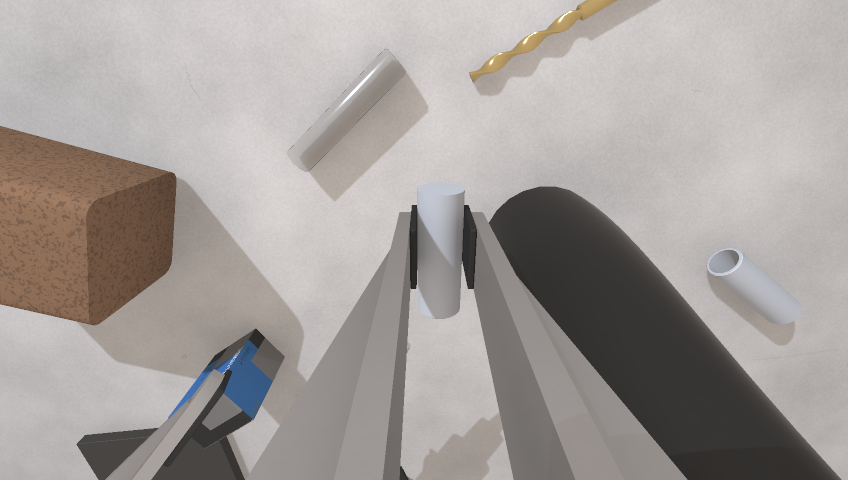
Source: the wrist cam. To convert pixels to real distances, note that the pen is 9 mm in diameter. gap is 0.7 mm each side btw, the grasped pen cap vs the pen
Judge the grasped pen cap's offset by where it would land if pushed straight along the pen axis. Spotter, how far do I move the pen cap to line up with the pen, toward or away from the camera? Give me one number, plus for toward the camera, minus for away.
+4 mm

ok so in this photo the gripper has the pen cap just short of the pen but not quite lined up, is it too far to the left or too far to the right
too far to the right

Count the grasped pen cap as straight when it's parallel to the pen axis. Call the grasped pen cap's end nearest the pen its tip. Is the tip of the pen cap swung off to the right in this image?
Yes.

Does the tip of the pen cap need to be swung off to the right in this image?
No.

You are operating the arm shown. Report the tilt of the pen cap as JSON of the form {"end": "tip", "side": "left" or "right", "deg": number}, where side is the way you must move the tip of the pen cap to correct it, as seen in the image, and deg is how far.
{"end": "tip", "side": "left", "deg": 28}

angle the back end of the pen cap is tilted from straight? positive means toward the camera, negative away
+12°

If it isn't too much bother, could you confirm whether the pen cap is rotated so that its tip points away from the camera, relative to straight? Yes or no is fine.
Yes

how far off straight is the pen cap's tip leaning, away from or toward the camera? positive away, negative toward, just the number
+12°
